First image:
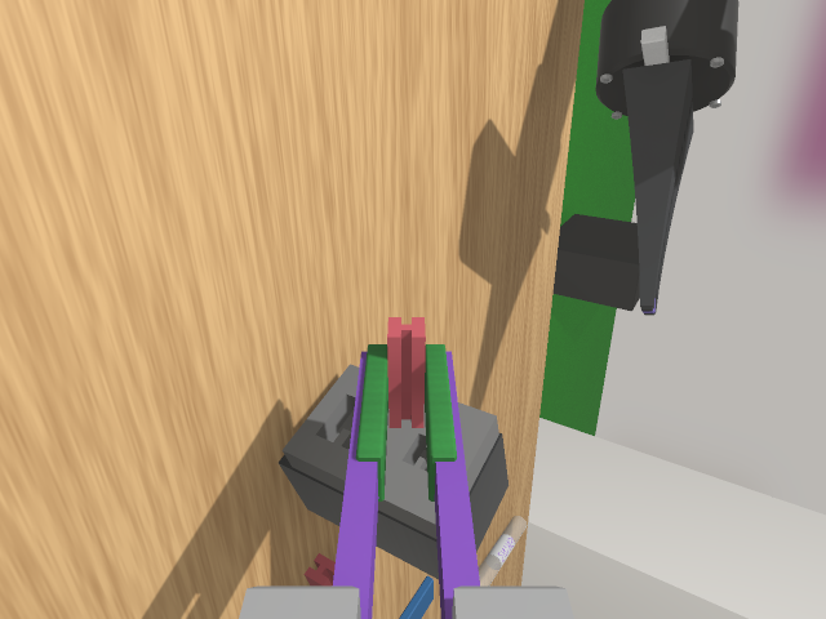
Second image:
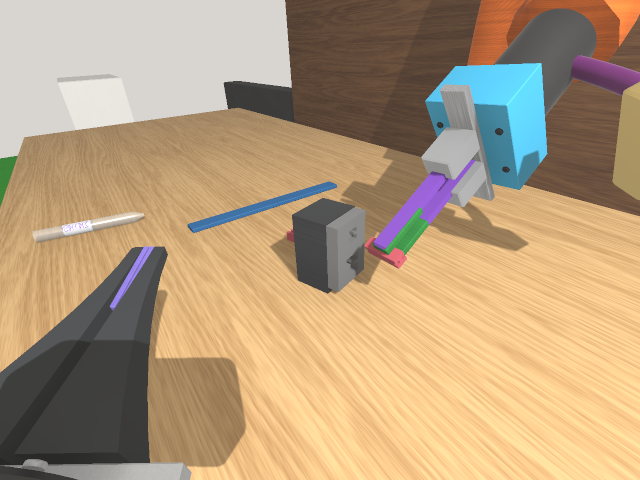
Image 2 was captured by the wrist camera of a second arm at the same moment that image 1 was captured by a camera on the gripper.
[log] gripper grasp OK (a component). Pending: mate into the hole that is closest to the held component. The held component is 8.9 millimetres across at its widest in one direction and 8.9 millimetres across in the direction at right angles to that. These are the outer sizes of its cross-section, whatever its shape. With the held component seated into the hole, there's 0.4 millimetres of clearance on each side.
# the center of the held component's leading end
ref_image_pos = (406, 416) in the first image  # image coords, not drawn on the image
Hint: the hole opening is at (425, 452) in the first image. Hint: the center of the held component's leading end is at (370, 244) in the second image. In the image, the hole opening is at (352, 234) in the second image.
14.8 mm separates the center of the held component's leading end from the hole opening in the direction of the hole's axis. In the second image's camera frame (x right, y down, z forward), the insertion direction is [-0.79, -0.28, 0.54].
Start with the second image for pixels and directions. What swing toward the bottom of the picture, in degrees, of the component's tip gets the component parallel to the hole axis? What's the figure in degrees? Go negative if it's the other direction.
7

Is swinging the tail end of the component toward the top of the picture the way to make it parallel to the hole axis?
Yes

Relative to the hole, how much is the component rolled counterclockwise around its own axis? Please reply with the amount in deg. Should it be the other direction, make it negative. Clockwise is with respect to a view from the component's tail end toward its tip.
32

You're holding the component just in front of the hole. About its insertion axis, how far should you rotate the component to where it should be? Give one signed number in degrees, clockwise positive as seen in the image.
+32°

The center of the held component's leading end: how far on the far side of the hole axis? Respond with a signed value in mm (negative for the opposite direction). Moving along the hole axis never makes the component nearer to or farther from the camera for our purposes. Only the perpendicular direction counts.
1

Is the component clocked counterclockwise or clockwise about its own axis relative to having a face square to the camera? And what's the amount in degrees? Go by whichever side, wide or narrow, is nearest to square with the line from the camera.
Hard to tell from this view: somewhere between 32° clockwise and 5° counterclockwise. A closer look or another angle would help.

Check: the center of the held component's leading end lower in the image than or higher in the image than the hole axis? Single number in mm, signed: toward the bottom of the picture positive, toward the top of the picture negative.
3

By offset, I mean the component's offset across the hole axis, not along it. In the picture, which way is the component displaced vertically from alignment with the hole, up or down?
Down

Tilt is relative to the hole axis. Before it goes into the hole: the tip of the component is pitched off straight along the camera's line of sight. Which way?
Away from the lens
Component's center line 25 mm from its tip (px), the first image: (406, 336)
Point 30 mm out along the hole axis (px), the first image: (405, 385)
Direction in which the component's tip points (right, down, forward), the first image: [0.00, 0.87, 0.50]
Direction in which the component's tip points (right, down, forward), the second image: [-0.59, -0.34, 0.73]
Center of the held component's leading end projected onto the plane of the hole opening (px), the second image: (352, 239)
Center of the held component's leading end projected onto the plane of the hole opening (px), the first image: (416, 447)
